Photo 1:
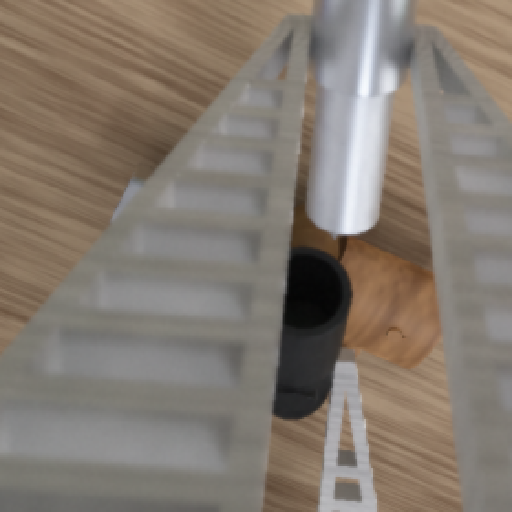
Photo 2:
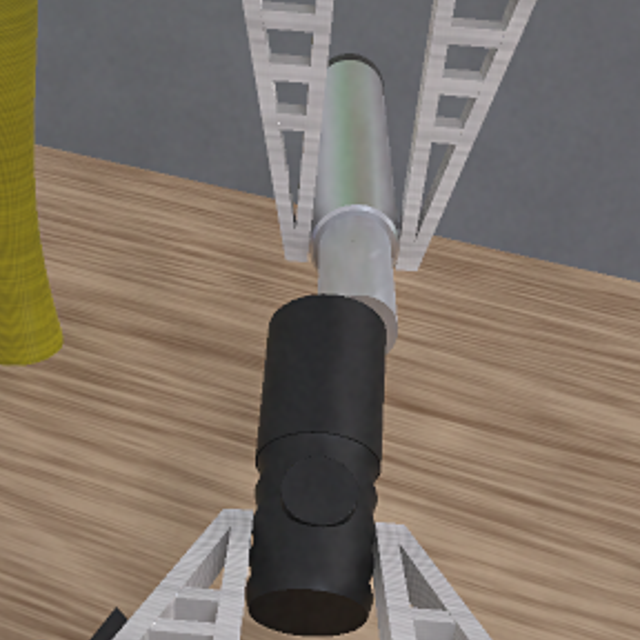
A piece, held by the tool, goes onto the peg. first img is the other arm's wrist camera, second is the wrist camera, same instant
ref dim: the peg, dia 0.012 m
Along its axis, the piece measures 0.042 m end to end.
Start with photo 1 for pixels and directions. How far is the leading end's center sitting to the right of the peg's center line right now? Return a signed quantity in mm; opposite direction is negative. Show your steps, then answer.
Leading end at (303, 290), peg at (342, 209)
Gap along the axis ≈ 11.9 mm
Pushed straight on, it lands at (308, 233)
Its miss has a component of 31.5 px to the left
Scale that way ≈ 6.24 px/mm
Offset = 31.5 / 6.24 = 5.0 mm
Final answer: -5.0

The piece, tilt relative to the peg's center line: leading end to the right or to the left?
right

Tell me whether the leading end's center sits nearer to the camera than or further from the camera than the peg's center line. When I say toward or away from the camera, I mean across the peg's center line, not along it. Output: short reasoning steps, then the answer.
Photo 1: leading end at (303, 290), peg at (342, 209)
Photo 2: leading end at (327, 331), peg at (357, 331)
Let g be the gap along the axis, d the offset away from photo 1's camera, and s the offset to the right in photo 1
s ≈ -5.0 mm
In photo 1 it looks 13.5 mm out along the axis: 0.78 g - 0.63 d - 0.01 s = 13.5
In photo 2 it looks -0.2 mm out along the axis: 0.51 g + 0.85 d + 0.11 s = -0.2
Solving: g = 11.8 mm, d = -6.7 mm
Final answer: nearer

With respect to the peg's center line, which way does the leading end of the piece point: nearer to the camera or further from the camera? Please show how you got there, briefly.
Leading end at (303, 290)
30 mm back along its center line: (294, 359)
If it were straight, that would be at (292, 417)
The difference has a component of 49.2 px further from the camera
At about 4.5 px/mm, that's 49.2 / 4.5 = 10.9 mm
Its back end leans asin(10.9 / 30) = 21° that way, so its leading end points nearer to the camera
Final answer: nearer
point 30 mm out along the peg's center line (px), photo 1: (328, 342)
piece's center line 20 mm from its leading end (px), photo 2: (318, 456)
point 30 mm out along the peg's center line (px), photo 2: (362, 453)
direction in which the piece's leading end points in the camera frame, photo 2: [0.08, -0.89, 0.44]
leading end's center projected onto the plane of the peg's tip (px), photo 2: (327, 288)
